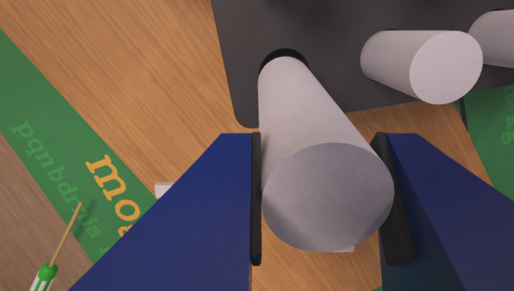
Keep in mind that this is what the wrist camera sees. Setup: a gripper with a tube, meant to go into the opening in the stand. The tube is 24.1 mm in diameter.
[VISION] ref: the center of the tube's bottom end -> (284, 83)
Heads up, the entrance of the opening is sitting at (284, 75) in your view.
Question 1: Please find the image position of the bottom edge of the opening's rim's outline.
(283, 100)
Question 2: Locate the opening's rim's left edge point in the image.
(258, 75)
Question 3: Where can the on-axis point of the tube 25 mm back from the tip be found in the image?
(290, 99)
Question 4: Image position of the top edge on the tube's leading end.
(285, 59)
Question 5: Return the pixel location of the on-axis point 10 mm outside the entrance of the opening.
(286, 78)
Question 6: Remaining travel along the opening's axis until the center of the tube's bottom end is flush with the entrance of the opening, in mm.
Can't tell exactly from nearly end-on: about 2 to 19 mm. A side view would help.
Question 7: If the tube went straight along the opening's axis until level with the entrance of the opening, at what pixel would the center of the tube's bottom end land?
(281, 78)
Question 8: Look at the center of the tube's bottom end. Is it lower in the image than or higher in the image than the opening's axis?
lower
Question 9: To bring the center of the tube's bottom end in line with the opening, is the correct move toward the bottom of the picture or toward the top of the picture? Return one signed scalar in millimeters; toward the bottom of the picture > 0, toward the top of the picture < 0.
-2
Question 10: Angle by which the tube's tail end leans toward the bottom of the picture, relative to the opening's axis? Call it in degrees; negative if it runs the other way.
4
